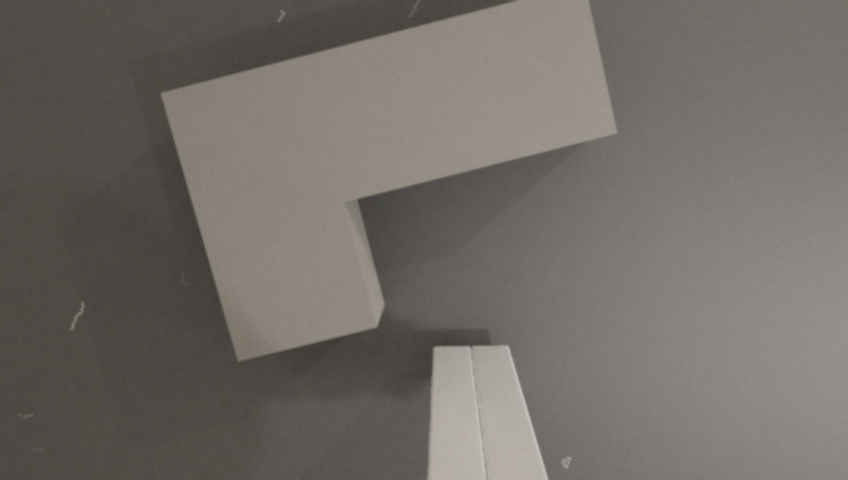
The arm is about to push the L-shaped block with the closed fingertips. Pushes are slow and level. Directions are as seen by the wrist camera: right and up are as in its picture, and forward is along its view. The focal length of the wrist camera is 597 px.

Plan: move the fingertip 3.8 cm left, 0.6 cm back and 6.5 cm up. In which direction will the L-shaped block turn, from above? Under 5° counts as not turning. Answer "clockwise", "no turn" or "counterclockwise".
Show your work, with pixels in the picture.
The push goes from (470, 366) to (303, 84).
In the picture, it goes mostly up.
The center of mass is at (370, 156).
The push's line passes left of the center of mass.
Pushing up, left of the center of mass, turns it clockwise.
Answer: clockwise

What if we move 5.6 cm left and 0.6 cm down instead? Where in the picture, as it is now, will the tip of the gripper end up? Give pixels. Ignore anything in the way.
(233, 390)

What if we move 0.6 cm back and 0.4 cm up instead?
(472, 356)

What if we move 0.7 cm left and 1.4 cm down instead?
(441, 425)
